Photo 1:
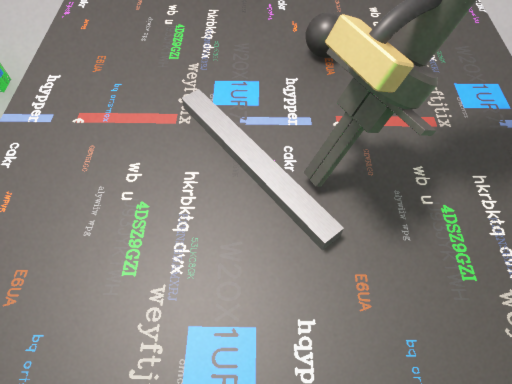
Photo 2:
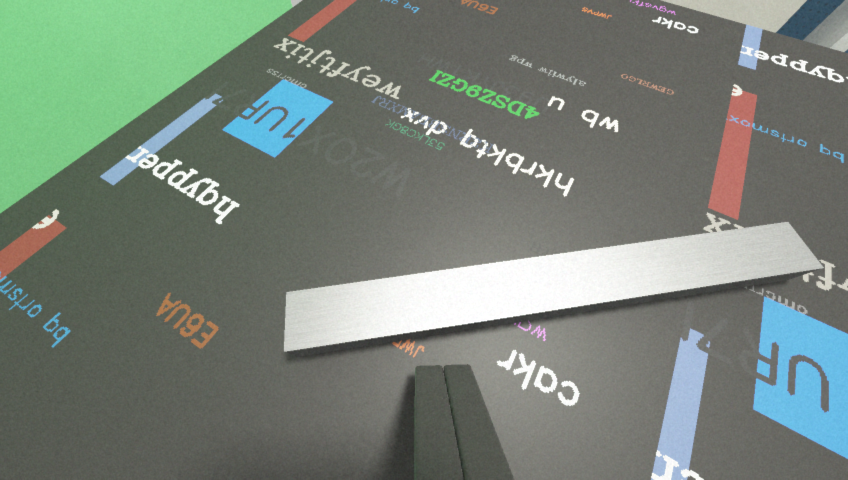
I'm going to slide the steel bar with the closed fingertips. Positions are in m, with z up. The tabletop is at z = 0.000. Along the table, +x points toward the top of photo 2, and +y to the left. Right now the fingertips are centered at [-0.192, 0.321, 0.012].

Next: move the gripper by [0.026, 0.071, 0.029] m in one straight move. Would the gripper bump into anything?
No.

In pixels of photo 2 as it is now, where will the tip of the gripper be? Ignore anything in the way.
[249, 293]

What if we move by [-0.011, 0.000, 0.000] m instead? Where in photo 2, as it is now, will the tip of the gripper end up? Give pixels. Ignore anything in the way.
[444, 407]

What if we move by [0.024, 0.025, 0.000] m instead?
[384, 316]

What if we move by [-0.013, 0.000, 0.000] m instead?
[444, 413]
